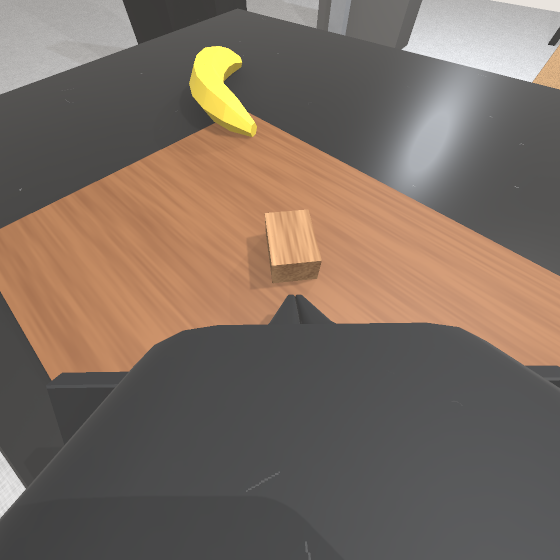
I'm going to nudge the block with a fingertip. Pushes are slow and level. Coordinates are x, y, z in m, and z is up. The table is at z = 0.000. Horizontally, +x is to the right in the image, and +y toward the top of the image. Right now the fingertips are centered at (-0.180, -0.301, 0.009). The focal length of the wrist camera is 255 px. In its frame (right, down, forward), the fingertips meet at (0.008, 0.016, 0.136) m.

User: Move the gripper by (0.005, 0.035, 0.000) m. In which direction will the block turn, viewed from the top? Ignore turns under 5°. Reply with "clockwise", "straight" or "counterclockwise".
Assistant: counterclockwise

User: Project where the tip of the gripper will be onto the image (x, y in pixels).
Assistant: (301, 257)

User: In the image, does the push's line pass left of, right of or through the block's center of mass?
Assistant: Right of it
